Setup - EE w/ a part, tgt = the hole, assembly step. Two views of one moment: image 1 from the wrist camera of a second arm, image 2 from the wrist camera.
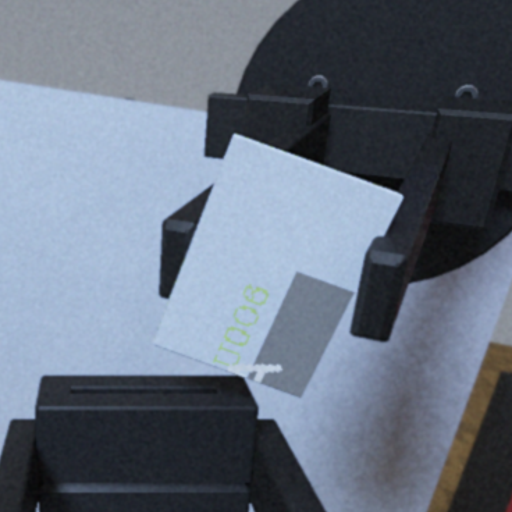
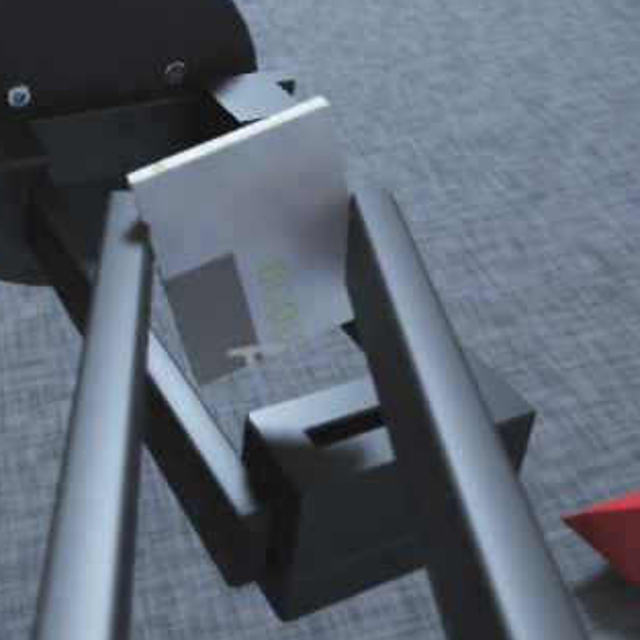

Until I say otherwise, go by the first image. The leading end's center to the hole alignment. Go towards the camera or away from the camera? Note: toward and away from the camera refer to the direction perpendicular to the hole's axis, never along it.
away

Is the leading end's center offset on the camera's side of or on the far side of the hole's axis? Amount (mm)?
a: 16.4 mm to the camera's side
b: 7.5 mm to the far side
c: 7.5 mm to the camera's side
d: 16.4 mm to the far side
c

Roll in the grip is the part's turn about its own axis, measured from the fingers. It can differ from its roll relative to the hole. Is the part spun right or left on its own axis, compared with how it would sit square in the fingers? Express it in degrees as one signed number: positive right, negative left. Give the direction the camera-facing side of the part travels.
20

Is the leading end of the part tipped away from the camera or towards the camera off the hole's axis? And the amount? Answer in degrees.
away, 1°

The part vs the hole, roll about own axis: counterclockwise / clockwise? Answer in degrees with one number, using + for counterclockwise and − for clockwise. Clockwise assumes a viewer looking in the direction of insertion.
-8

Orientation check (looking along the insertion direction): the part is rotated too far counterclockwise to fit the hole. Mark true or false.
False

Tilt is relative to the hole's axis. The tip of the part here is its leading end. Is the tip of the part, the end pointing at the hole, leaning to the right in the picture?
No

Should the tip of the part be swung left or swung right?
It should be swung right.
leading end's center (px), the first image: (226, 369)
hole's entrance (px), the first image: (144, 389)
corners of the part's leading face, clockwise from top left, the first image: (153, 340), (299, 392), (300, 398), (152, 344)
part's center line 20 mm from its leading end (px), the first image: (280, 247)
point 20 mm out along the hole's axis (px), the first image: (147, 273)
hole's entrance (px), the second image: (393, 411)
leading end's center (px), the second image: (283, 344)
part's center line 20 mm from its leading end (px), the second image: (250, 222)
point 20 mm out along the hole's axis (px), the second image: (419, 282)
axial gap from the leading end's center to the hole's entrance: 7.4 mm
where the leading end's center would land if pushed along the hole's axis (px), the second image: (277, 389)
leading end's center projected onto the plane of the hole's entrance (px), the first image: (223, 412)
